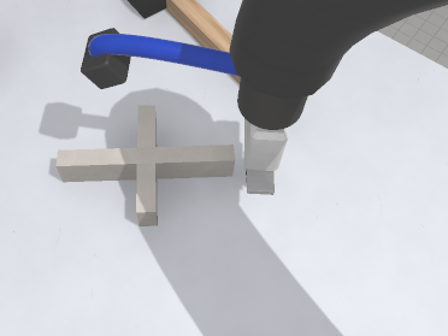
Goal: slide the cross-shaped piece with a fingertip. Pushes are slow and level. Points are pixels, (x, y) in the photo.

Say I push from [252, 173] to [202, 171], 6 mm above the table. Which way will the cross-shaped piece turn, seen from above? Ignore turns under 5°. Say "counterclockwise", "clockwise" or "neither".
neither
